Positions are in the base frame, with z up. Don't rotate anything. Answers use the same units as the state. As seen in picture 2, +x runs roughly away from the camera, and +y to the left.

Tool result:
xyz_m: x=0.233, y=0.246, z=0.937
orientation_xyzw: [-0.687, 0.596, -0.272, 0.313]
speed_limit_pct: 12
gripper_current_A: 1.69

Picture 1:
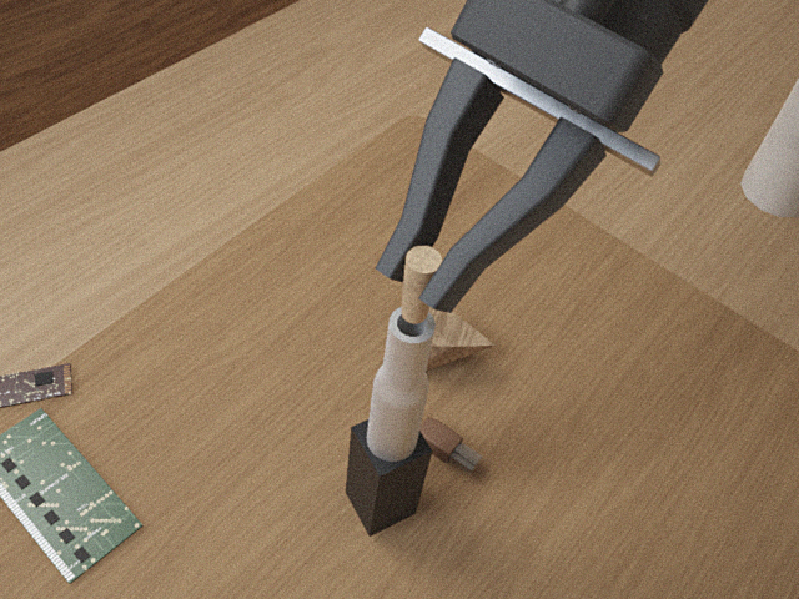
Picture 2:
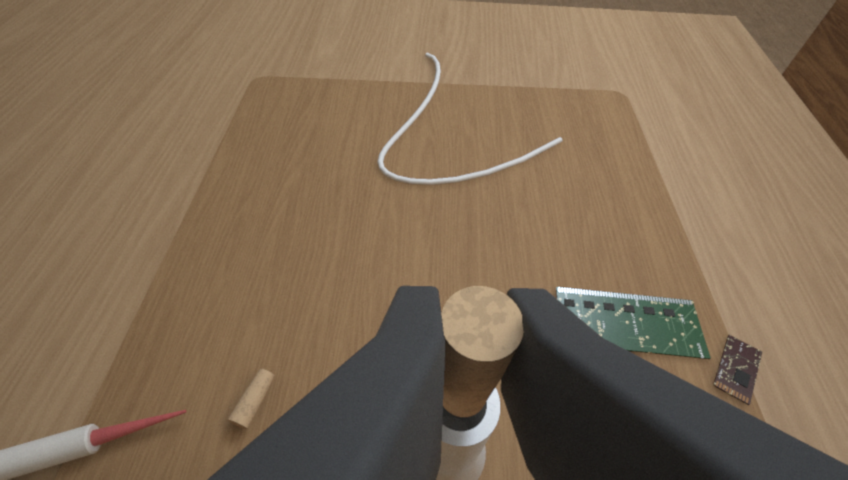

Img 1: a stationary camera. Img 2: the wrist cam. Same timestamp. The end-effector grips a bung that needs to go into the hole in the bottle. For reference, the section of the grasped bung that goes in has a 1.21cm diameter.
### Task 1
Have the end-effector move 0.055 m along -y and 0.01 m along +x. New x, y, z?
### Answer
x=0.243, y=0.191, z=0.937
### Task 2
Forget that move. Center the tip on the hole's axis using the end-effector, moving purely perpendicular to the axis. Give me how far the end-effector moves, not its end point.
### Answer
x=0.000, y=0.000, z=0.000
